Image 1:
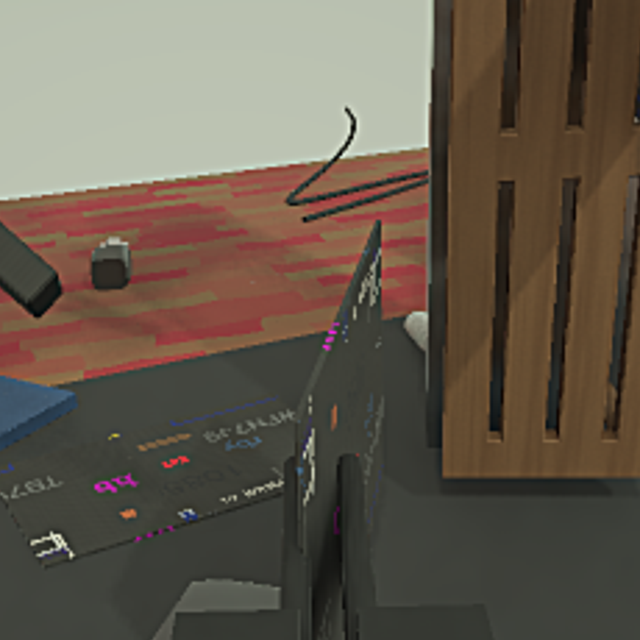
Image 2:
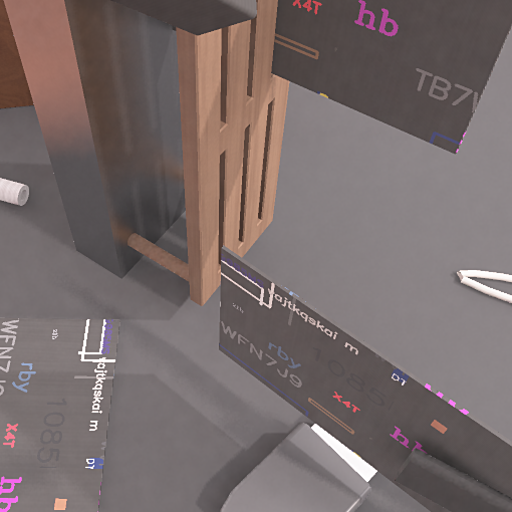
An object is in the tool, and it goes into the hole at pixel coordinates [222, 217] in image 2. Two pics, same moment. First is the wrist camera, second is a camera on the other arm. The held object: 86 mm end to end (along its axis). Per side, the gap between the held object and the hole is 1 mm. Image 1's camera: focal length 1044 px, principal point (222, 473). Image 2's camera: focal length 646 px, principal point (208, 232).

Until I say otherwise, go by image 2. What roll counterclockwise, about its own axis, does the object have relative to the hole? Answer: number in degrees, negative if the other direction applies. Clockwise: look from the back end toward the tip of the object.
0

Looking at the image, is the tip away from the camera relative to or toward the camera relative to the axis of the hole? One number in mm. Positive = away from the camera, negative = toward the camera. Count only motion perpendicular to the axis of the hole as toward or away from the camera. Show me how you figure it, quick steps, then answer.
Image 2: tip at (220, 303), hole at (222, 217)
Image 1: tip at (380, 355), hole at (500, 319)
Let g be the gap along the axis, d the offset away from image 2's camera, and s the offset downward in image 2
s ≈ 21.5 mm
In image 2 it looks 10.9 mm out along the axis: 0.94 g + 0.34 d - 0.02 s = 10.9
In image 1 it looks 1.0 mm out along the axis: 0.36 g + 0.9 d + 0.25 s = 1.0
Solving: g = 16.1 mm, d = -11.3 mm
Answer: -11.3

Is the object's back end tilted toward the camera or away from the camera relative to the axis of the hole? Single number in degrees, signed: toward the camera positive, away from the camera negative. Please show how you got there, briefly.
If it were straight, the object would be seen about 74° from end-on
It's seen about 72° from end-on
Its back end leans 74 - 72 = 2° toward the camera, so its tip points away from the camera
Answer: 2

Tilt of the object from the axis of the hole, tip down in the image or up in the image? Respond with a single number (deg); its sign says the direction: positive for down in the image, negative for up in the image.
-4
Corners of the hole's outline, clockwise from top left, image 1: (499, 182), (514, 182), (501, 440), (487, 440)
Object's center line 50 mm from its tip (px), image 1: (345, 476)
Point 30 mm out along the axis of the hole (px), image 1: (513, 377)
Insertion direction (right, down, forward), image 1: [0.15, -0.48, 0.87]
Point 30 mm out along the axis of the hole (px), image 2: (309, 265)
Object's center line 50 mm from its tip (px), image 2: (379, 418)
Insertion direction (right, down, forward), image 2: [-0.82, -0.46, 0.35]
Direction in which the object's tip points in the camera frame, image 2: [-0.76, -0.52, 0.39]
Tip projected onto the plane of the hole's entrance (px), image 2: (173, 275)
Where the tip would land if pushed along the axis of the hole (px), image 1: (381, 326)

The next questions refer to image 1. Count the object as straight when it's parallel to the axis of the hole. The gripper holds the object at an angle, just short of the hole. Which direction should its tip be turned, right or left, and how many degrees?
Left, 5 degrees

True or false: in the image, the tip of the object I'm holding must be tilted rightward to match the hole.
False
